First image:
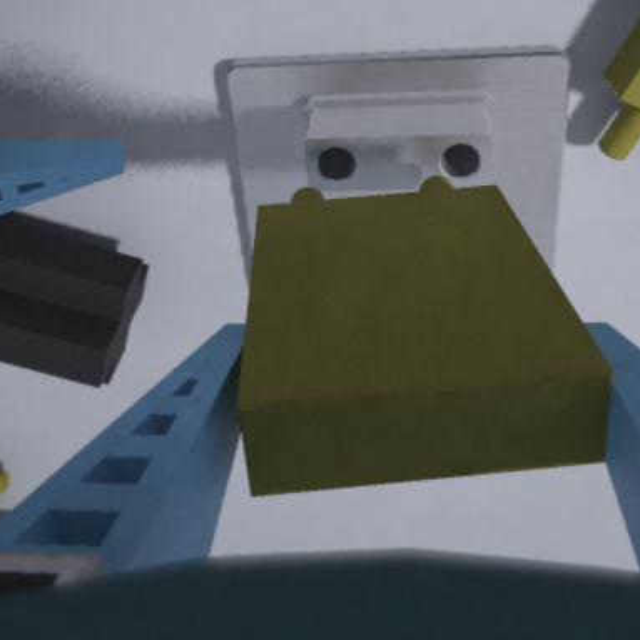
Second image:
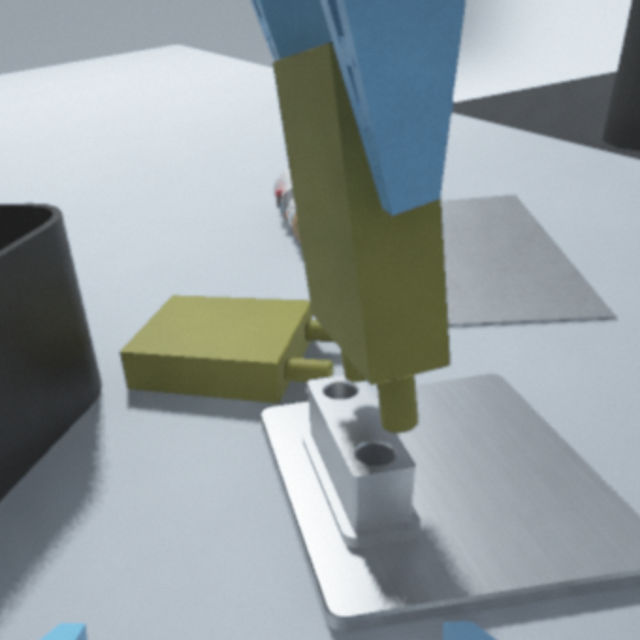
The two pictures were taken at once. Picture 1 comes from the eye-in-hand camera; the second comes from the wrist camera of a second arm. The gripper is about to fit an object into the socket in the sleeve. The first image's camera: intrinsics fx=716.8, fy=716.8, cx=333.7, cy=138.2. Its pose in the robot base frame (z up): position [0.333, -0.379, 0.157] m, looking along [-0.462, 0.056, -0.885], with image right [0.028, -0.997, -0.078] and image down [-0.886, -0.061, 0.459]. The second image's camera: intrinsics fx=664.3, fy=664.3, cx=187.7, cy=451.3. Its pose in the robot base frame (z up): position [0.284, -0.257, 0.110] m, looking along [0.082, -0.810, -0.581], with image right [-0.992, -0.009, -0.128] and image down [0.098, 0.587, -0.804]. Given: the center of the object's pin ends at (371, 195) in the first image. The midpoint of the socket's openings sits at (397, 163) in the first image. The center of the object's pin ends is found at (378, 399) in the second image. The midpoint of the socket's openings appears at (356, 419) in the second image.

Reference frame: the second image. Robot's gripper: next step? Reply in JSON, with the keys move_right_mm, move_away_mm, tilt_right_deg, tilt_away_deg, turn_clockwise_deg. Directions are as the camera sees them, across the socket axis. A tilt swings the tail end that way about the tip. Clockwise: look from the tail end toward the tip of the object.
{"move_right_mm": -4.5, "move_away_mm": 4.2, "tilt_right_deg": 8, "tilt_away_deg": -6, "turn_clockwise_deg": 0}
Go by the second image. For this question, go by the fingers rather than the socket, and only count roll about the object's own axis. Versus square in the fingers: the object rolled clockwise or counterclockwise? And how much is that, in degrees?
Counterclockwise, 0.4°
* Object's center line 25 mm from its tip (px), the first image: (386, 257)
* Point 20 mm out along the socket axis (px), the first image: (397, 215)
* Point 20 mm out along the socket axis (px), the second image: (358, 340)
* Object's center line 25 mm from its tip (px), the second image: (365, 285)
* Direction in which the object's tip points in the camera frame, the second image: [0.24, 0.86, 0.46]
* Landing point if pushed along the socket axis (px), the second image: (377, 430)
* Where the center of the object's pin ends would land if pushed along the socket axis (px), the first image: (372, 176)
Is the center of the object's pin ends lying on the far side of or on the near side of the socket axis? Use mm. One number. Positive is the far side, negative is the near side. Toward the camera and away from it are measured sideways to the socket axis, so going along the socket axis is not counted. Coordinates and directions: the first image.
+3.3
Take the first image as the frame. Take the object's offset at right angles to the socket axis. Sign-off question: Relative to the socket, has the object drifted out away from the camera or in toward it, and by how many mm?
Out away from the camera, 3.3 mm
